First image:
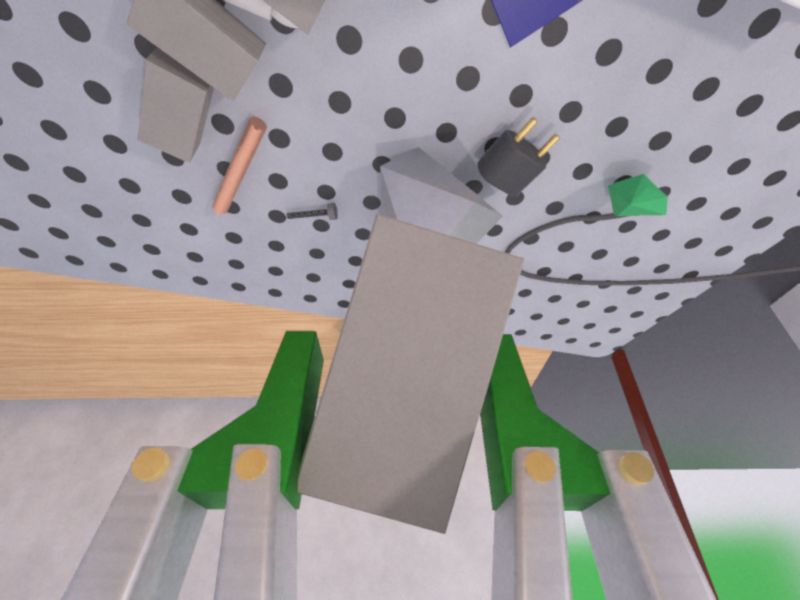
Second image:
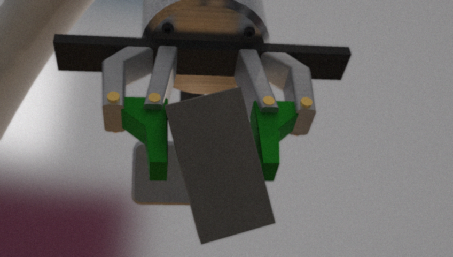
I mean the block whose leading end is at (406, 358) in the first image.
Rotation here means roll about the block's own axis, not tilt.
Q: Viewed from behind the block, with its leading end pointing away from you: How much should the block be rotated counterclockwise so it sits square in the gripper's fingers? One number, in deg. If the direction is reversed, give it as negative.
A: 16

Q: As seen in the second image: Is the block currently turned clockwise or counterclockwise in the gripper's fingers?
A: Counterclockwise
